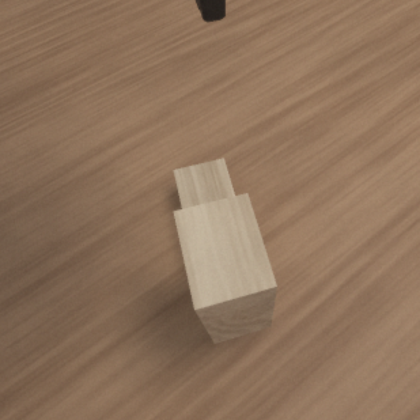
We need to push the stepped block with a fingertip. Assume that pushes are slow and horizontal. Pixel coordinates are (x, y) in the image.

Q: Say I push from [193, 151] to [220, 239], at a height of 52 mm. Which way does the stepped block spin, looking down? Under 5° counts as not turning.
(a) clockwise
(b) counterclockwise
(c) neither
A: c
